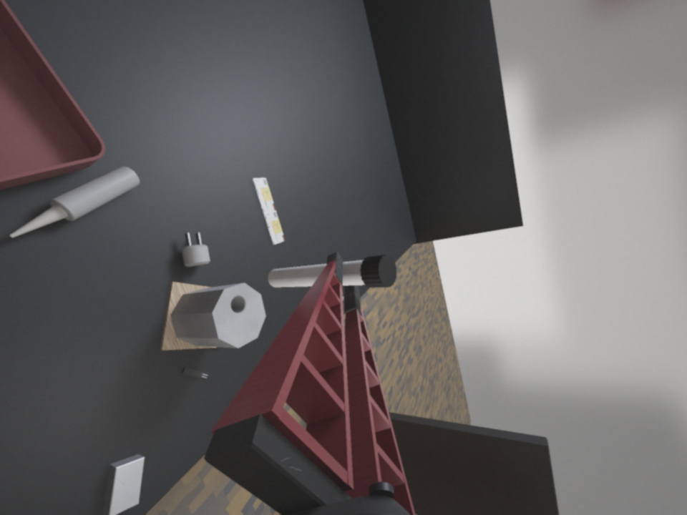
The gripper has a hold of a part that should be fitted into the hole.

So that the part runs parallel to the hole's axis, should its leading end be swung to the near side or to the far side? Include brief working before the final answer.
If it were straight, the part would be seen about 45° from end-on
It's seen about 34° from end-on
Its rear end leans 45 - 34 = 11° to the near side, so its leading end points to the far side
So: Near side
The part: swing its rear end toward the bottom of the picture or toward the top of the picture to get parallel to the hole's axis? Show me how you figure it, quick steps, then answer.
Leading end at [275, 278]
50 mm back along its center line: [315, 275]
If it were straight, that would be at [324, 271]
The difference has a component of 3.7 px toward the bottom of the picture
At about 1.39 px/mm, that's 3.7 / 1.39 = 2.7 mm
Its rear end leans asin(2.7 / 50) = 3° that way, so its leading end points toward the top of the picture
So: Up
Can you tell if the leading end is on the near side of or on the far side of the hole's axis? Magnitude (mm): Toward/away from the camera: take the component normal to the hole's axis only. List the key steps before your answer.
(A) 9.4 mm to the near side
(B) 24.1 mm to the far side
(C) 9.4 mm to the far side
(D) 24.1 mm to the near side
Leading end at [275, 278], hole at [238, 304]
Gap along the axis ≈ 79.3 mm
Pushed straight in, it lands at [216, 286]
Its miss has a component of 21.2 px to the near side
Scale that way ≈ 0.88 px/mm
Offset = 21.2 / 0.88 = 24.1 mm
So: D
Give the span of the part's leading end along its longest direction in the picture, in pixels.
16 px
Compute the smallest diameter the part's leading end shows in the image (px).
14 px
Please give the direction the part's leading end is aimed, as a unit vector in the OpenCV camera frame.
[-0.74, 0.09, 0.67]
